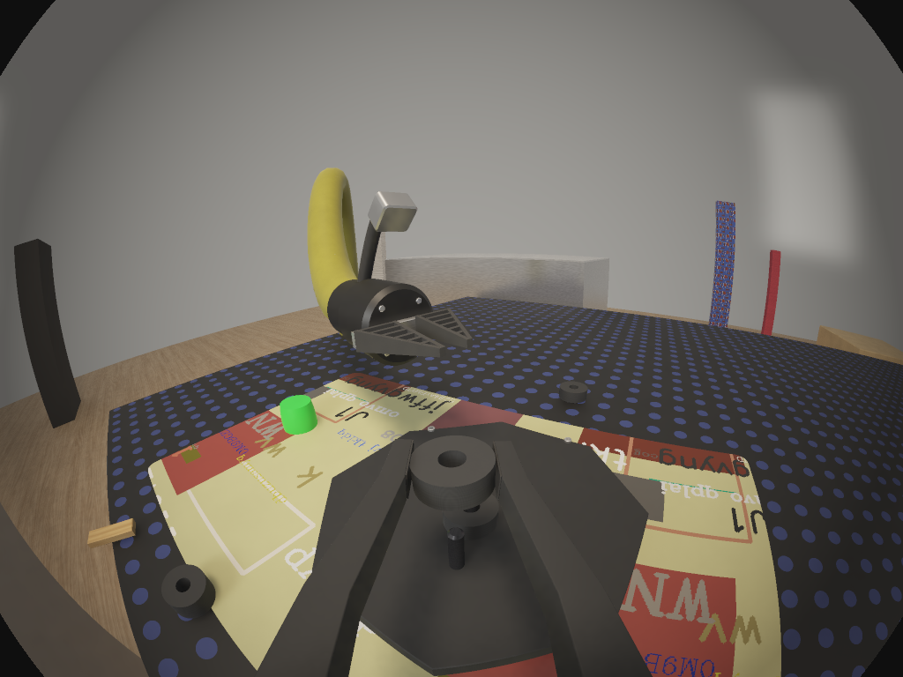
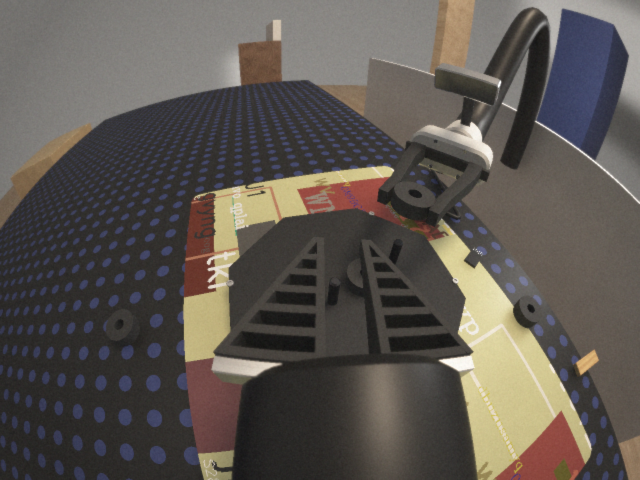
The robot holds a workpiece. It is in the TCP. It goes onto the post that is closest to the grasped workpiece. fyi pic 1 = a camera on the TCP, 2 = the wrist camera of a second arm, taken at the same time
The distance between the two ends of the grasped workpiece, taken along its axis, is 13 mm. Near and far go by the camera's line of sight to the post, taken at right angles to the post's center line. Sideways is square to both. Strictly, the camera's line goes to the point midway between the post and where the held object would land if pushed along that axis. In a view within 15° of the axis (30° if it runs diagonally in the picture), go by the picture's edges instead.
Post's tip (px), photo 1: [455, 531]
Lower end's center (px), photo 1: [454, 482]
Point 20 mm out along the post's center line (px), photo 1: [454, 504]
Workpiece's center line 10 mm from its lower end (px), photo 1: [452, 464]
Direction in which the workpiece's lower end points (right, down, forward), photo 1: [0.06, 0.95, 0.29]
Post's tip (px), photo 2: [399, 241]
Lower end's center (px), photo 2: [410, 206]
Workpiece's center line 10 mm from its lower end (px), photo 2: [414, 196]
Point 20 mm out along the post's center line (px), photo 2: [404, 224]
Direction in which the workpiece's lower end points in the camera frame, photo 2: [-0.05, 0.70, 0.71]
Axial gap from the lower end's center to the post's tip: 36.5 mm
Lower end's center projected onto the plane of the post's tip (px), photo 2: [400, 239]
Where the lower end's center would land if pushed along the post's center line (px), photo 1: [456, 536]
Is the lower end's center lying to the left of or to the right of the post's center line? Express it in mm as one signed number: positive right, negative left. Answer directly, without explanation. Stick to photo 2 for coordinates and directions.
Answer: 0.6
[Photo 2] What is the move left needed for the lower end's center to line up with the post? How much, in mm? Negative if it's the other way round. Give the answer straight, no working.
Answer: 0.6
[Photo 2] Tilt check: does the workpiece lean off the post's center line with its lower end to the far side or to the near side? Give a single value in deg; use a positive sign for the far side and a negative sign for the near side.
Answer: 0
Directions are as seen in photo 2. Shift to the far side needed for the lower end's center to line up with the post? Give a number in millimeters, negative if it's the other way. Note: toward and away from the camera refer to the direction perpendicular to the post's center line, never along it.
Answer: -3.3
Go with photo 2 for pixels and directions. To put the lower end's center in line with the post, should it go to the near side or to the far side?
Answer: Near side
